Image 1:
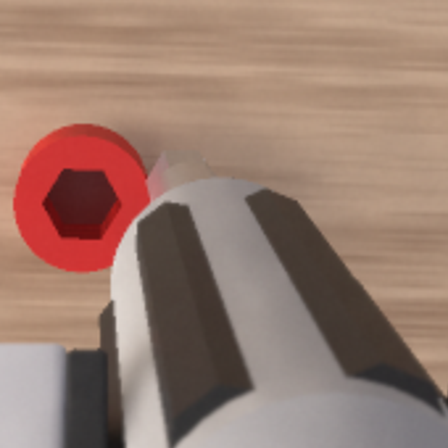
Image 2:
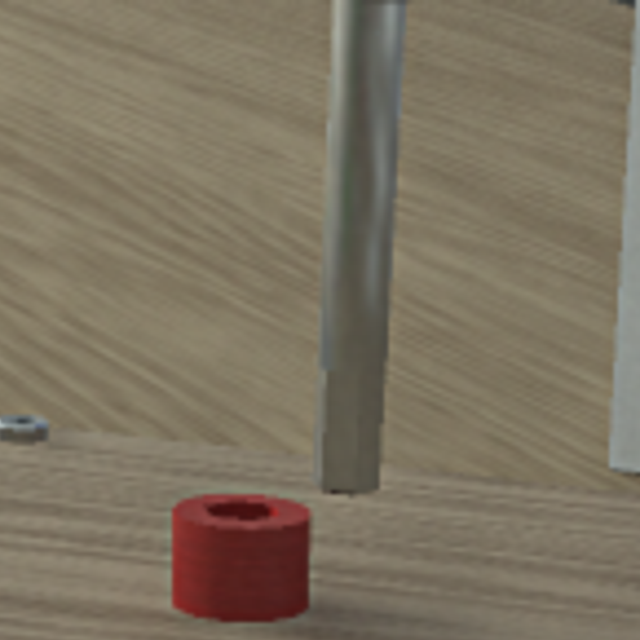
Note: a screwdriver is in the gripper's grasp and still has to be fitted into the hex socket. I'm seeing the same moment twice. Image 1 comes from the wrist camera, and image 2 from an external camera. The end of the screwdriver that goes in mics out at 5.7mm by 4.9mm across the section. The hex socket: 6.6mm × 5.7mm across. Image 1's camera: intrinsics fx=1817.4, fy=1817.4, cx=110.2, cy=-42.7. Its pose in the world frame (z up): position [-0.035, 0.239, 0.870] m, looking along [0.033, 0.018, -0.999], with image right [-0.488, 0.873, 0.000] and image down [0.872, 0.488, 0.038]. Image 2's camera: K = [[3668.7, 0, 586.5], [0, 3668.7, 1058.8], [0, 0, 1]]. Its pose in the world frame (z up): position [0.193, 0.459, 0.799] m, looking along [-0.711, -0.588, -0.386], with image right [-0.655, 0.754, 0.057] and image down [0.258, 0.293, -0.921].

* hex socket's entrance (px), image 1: (82, 204)
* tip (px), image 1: (181, 180)
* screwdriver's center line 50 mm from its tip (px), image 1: (233, 320)
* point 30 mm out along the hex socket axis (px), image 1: (74, 284)
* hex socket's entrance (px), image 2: (242, 510)
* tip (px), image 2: (345, 488)
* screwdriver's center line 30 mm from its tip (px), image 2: (364, 112)
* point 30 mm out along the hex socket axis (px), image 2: (250, 135)
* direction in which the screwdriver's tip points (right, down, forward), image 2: [-0.07, 0.92, 0.38]
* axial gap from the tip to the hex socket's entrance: 2 mm
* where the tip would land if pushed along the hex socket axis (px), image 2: (344, 514)
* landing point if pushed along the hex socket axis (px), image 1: (180, 176)
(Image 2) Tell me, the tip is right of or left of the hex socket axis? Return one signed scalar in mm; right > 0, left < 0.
+8
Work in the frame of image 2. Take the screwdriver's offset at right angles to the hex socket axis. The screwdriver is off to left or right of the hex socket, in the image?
Right
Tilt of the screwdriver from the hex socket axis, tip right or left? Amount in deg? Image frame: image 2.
left, 1°
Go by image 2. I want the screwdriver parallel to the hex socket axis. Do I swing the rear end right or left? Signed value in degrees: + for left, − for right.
+1
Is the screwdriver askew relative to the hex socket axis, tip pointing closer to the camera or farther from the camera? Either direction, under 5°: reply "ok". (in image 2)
ok
